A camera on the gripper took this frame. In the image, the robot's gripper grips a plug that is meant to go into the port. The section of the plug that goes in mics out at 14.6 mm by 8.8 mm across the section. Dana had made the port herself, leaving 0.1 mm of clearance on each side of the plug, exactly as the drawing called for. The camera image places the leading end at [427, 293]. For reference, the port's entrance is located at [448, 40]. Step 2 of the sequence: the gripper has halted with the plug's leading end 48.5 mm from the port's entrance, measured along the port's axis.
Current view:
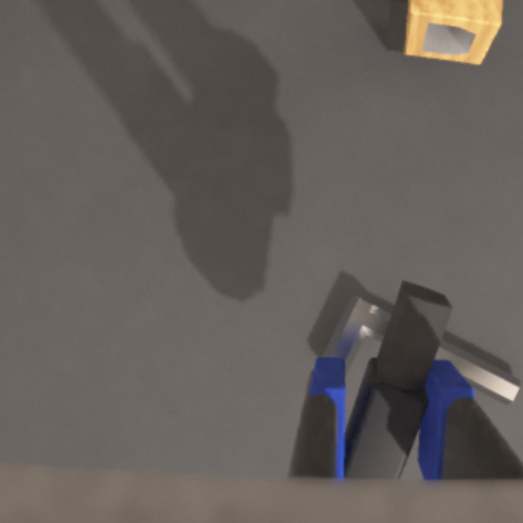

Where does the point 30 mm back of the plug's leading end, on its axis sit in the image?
[378, 434]
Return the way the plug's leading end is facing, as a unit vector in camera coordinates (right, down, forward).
[0.28, -0.90, -0.33]
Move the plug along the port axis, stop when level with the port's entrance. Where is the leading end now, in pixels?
[451, 48]
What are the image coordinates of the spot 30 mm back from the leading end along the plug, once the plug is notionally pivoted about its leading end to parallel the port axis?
[407, 449]
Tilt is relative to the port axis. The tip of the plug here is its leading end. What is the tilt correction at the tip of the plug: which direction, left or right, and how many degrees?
Left, 12°
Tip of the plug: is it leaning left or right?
Right.
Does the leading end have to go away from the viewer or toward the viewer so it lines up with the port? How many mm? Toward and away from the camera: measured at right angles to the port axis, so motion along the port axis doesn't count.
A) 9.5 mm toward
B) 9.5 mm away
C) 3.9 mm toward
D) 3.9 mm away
C
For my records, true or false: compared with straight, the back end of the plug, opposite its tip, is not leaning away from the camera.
False
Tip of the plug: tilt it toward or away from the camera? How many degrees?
Away, 9°
